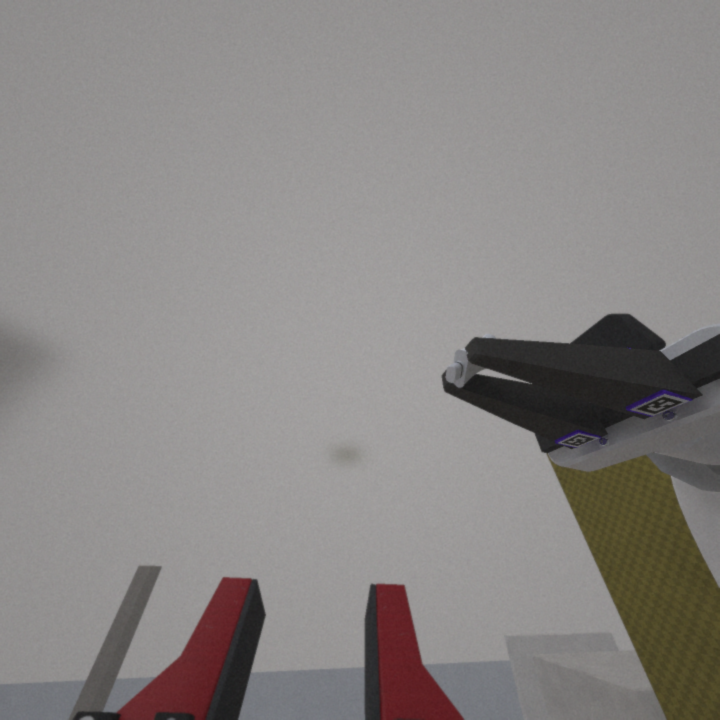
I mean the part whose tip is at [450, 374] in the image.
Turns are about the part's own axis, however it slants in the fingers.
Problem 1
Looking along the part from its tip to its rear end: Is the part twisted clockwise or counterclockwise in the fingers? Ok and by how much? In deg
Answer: Counterclockwise, 28 deg
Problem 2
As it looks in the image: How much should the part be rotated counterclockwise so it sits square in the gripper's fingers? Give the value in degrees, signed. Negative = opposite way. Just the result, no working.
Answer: -28
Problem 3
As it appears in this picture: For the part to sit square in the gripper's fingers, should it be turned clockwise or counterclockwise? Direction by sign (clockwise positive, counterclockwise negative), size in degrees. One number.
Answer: 28
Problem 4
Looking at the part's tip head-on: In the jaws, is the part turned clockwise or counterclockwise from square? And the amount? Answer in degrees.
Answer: Counterclockwise, 28 deg
